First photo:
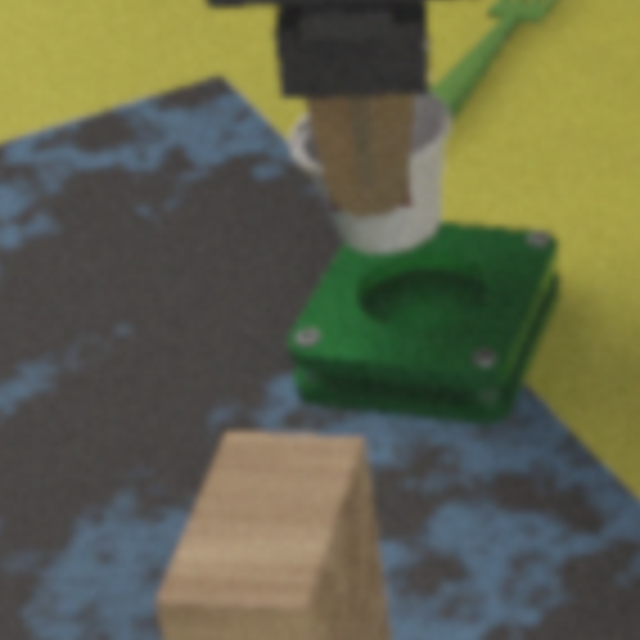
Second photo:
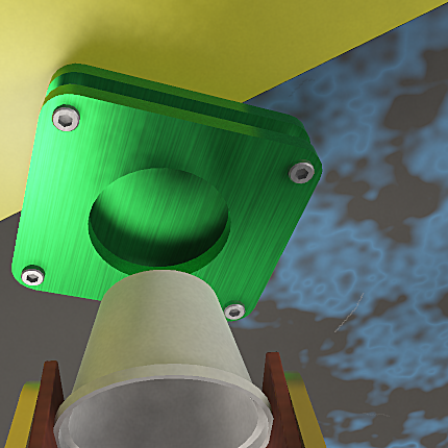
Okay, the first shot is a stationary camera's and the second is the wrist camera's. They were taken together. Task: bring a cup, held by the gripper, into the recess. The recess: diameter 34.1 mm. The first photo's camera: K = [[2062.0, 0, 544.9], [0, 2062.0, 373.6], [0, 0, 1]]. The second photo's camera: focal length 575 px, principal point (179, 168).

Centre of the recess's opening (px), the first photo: (422, 289)
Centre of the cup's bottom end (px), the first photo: (391, 223)
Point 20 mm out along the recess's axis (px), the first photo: (415, 223)
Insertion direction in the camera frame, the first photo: [0.05, 0.80, 0.60]
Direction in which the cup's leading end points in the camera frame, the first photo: [0.14, 0.78, 0.61]
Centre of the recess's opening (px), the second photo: (159, 227)
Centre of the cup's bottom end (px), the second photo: (159, 309)
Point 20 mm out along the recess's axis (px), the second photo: (161, 288)
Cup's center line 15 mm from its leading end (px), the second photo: (162, 372)
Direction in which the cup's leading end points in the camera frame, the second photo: [-0.06, -0.62, 0.78]
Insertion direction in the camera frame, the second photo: [-0.05, -0.55, 0.84]
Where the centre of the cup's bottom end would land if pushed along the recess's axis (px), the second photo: (157, 247)
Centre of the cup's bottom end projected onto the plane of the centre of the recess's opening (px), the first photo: (399, 290)
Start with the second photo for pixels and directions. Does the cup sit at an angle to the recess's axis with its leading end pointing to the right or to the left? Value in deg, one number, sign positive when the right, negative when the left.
-1
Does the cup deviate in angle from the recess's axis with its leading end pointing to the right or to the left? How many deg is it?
1° left
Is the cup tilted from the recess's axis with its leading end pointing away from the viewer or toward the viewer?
Toward
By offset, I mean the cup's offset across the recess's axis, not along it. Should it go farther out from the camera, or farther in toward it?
Farther in toward the camera, 6.0 mm.
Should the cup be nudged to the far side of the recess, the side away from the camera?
No
